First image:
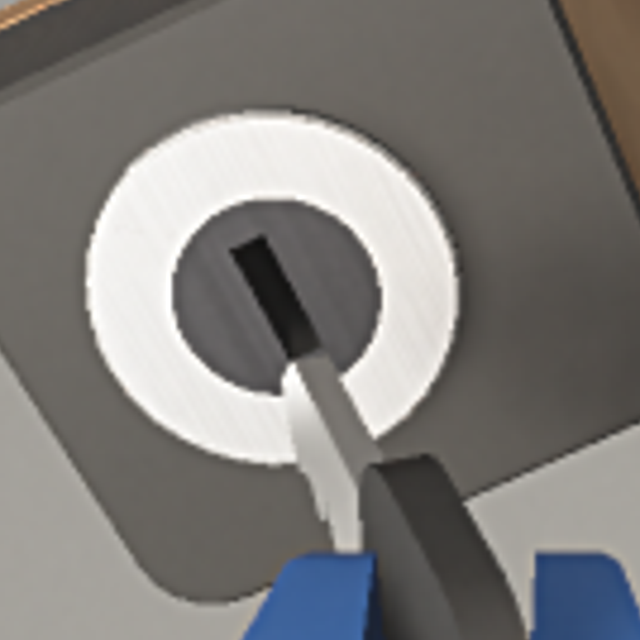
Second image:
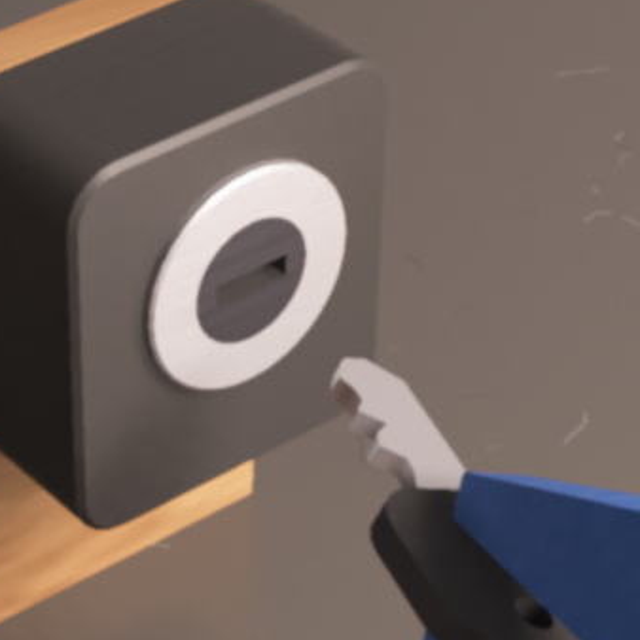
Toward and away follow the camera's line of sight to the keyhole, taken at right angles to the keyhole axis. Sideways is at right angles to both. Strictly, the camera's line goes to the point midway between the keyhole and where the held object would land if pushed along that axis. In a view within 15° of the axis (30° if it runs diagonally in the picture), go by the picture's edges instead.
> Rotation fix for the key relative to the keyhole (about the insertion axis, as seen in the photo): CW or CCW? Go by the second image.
CCW

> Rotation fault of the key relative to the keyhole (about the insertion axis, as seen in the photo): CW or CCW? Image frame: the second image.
CW

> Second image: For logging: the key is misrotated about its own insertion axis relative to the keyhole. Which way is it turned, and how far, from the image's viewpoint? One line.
clockwise 23 degrees

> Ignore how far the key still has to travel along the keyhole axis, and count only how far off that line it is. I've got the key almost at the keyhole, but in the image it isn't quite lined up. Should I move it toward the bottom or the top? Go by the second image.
top

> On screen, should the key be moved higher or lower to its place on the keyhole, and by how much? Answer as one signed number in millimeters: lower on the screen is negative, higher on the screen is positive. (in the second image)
+1 mm

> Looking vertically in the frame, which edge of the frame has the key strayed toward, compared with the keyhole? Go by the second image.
The bottom edge

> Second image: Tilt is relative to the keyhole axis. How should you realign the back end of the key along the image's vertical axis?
Tilt it up

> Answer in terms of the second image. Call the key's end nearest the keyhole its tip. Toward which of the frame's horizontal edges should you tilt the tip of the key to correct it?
Toward the bottom edge

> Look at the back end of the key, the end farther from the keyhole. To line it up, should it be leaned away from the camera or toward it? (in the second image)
Away
